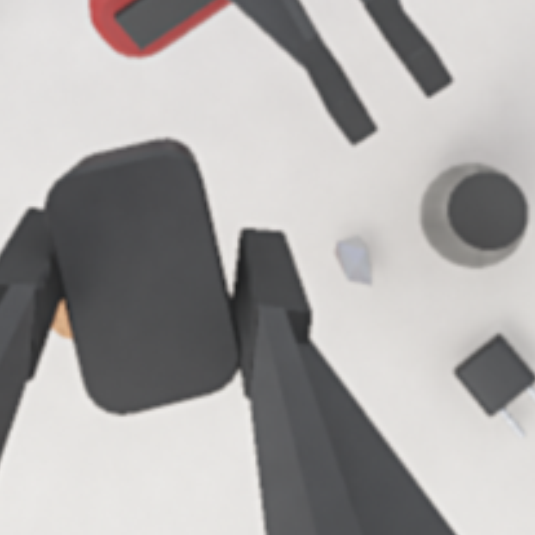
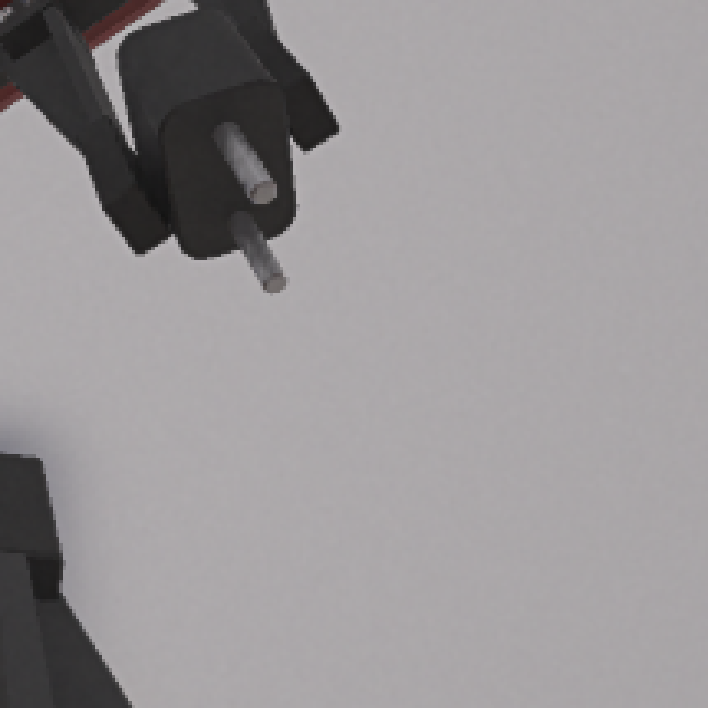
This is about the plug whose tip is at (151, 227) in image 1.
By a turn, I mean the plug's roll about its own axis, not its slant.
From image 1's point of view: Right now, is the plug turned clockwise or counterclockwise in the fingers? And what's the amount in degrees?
18.9° counterclockwise
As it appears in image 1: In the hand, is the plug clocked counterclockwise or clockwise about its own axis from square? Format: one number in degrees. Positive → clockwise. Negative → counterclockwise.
-18.9
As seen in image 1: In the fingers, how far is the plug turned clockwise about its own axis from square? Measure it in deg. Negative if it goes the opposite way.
-18.9
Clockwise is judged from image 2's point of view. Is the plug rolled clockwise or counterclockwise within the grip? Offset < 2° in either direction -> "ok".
Clockwise
